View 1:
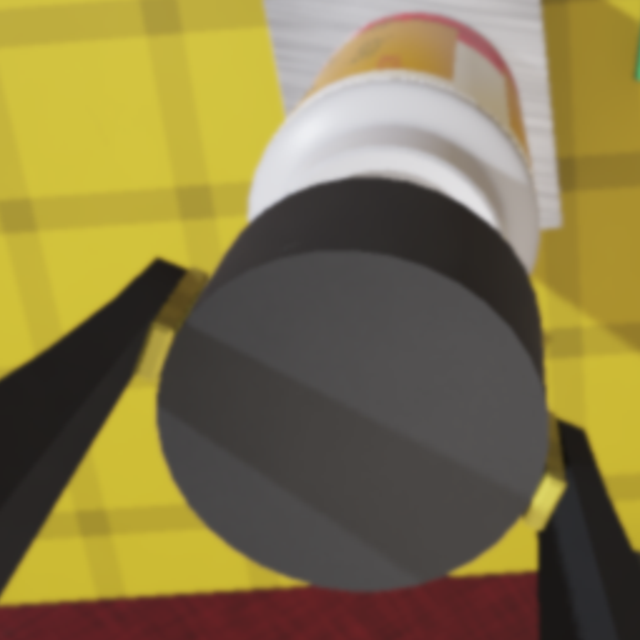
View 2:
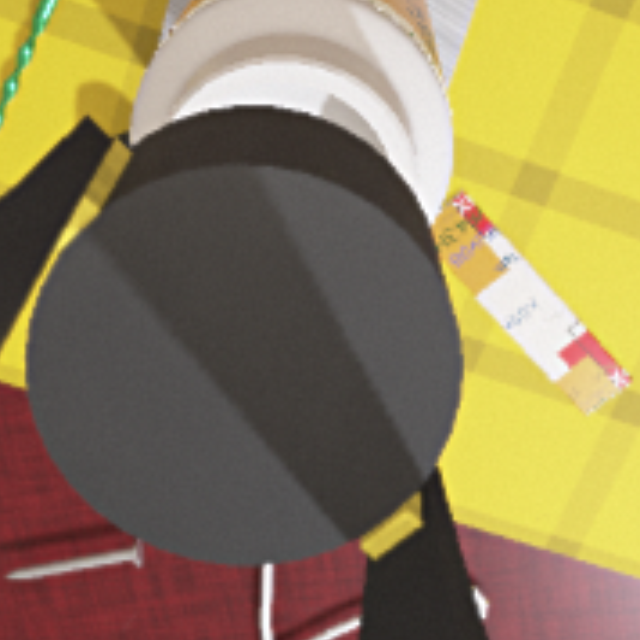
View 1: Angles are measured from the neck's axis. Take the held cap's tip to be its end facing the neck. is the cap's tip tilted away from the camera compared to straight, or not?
no

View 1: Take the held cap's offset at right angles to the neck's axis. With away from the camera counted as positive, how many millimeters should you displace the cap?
1.5 mm

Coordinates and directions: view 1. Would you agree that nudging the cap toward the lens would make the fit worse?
Yes
